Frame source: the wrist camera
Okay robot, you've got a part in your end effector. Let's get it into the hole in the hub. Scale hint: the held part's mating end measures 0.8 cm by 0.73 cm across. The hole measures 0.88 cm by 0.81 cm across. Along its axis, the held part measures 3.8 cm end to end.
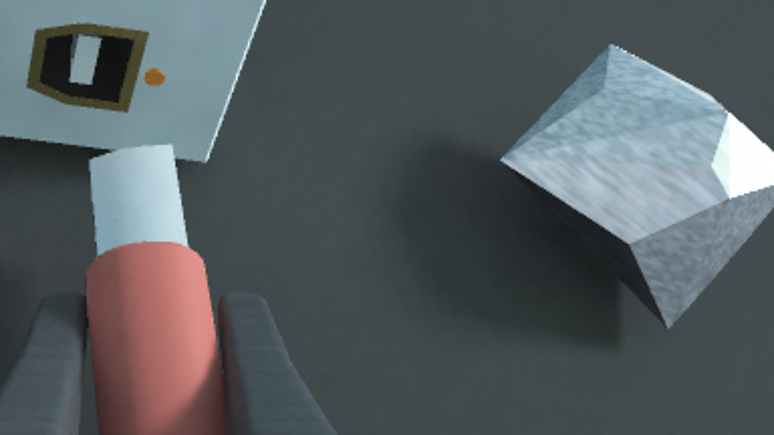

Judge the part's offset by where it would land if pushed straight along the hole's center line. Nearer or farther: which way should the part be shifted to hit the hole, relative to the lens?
Nearer
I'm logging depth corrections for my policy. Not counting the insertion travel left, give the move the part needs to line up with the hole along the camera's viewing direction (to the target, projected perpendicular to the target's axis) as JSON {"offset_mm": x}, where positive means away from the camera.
{"offset_mm": -1.5}
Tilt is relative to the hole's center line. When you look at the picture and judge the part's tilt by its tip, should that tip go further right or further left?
The tip should go further right.
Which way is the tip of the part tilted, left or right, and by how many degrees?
Left, 6 degrees
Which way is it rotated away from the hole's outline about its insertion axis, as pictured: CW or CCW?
CCW
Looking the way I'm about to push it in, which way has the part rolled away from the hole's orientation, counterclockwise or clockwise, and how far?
Counterclockwise, 11°.
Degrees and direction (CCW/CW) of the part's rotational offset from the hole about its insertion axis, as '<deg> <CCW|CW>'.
11 CCW
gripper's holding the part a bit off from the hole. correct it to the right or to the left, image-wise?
to the left
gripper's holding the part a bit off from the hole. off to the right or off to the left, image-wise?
to the right
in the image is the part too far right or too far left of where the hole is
too far right
